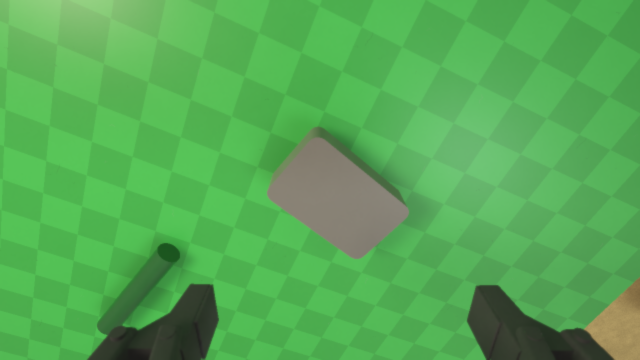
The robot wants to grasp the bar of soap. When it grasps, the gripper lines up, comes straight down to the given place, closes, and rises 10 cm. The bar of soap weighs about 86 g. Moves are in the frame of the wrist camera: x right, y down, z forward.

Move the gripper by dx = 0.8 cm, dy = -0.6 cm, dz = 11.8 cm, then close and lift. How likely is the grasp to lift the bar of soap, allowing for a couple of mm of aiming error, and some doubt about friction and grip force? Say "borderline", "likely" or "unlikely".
unlikely

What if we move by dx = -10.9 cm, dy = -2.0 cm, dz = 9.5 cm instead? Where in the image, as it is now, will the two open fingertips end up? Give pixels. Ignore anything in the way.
(100, 220) and (246, 221)

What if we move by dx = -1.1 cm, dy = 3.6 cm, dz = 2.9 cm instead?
(212, 354) and (419, 355)

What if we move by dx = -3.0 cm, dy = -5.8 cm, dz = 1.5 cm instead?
(158, 156) and (386, 157)

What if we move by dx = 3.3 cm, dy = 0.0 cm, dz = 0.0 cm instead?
(301, 302) and (556, 303)
